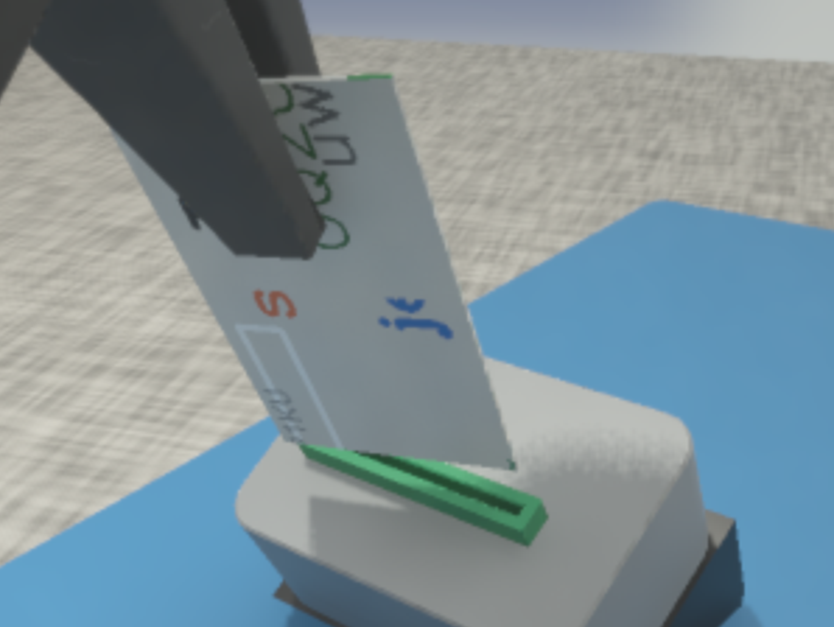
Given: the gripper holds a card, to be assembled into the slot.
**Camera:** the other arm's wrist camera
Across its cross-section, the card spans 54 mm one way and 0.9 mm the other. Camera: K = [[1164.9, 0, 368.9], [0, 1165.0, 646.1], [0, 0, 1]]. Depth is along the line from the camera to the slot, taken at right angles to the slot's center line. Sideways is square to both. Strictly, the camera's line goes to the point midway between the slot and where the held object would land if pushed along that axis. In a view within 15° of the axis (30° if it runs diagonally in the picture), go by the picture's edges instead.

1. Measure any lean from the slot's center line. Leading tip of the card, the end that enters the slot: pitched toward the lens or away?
Toward the lens

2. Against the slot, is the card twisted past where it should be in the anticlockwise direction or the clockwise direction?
anticlockwise

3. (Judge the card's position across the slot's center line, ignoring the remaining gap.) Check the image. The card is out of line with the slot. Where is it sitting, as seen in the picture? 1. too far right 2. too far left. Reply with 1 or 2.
2

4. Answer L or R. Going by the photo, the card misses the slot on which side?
L

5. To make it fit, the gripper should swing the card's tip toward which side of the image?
Right

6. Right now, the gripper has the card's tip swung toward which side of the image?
Left

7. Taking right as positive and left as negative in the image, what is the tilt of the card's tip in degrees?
-3°
